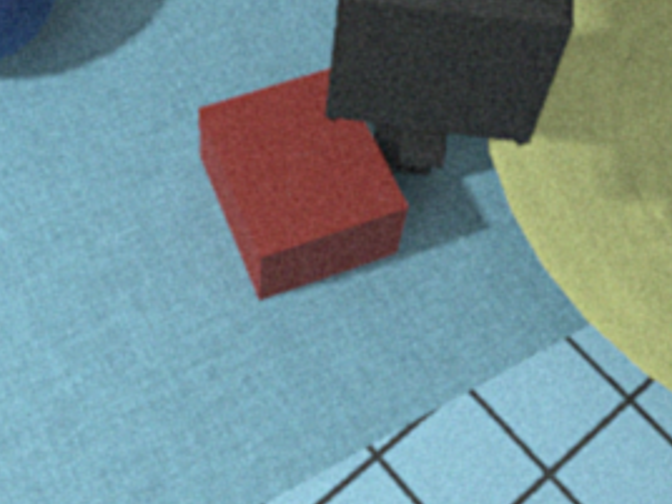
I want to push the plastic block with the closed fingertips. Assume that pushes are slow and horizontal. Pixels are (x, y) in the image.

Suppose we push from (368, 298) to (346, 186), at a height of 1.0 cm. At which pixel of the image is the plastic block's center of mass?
(298, 181)

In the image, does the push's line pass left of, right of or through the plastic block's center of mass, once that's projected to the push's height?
Right of it

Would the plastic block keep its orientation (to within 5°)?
No.
